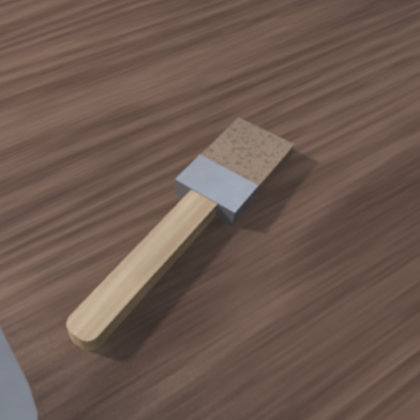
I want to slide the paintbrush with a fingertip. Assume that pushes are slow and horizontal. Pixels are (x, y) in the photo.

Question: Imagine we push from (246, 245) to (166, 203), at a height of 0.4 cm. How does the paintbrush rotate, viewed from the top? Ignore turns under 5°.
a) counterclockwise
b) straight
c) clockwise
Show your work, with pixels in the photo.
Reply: In the photo, it goes mostly left.
The center of mass is at (200, 205).
The push's line passes below the center of mass.
Pushing left, below the center of mass, turns it clockwise.
Answer: c
